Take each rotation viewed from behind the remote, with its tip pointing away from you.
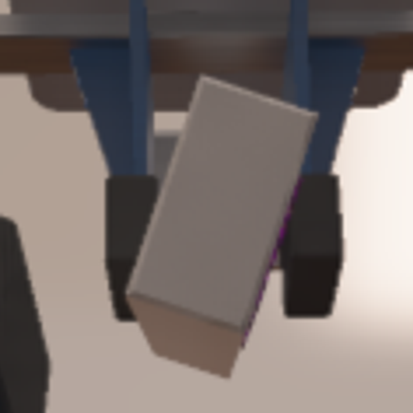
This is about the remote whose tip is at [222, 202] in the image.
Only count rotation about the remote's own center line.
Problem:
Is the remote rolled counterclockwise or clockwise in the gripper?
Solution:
counterclockwise
